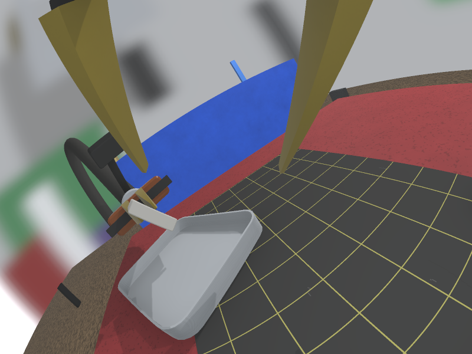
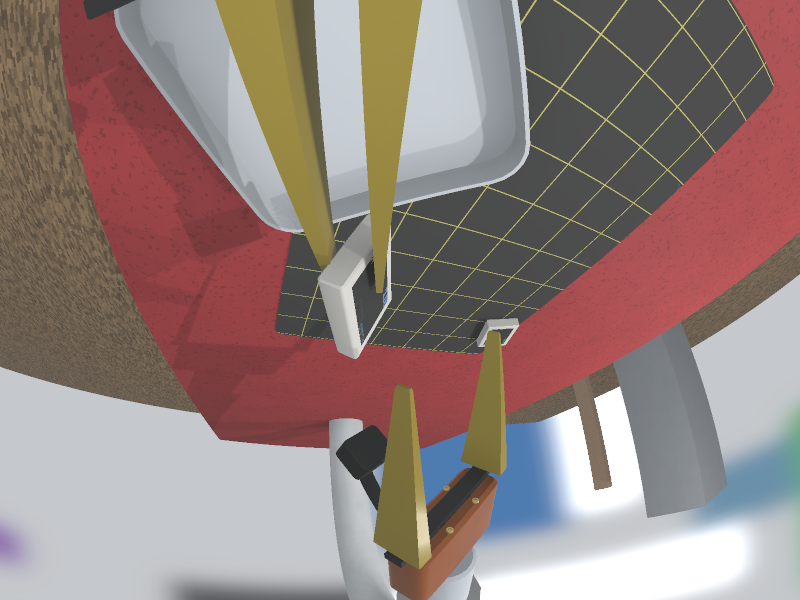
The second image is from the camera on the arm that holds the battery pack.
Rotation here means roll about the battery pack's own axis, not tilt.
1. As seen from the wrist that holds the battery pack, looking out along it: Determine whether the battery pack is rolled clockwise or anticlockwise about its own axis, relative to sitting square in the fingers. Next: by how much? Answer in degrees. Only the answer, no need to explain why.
25° clockwise

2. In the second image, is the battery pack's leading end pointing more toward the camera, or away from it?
away

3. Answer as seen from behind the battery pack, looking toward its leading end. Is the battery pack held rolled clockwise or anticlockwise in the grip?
clockwise
